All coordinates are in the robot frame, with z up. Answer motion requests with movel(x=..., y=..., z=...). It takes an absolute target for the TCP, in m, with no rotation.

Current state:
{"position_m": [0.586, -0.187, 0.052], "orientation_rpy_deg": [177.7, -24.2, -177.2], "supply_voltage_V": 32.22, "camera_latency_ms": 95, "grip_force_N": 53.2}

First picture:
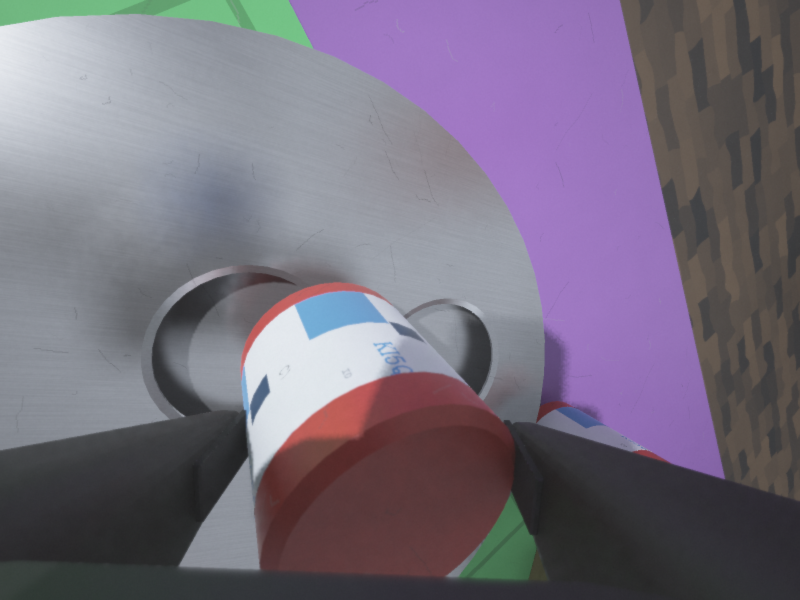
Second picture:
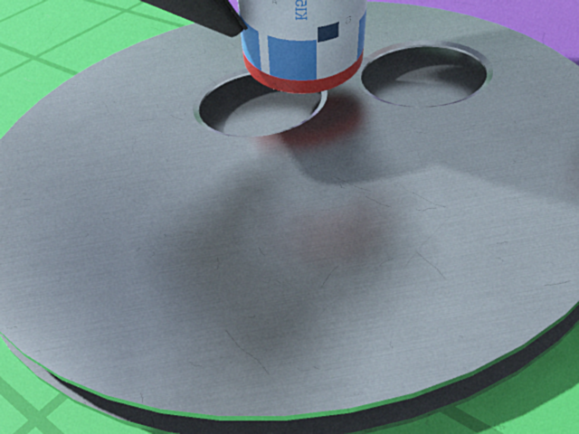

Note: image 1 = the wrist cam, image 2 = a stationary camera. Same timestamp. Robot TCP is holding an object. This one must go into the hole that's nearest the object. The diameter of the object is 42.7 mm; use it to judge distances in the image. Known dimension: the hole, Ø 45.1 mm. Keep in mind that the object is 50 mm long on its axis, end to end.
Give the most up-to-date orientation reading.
[177.7, -24.2, -177.2]
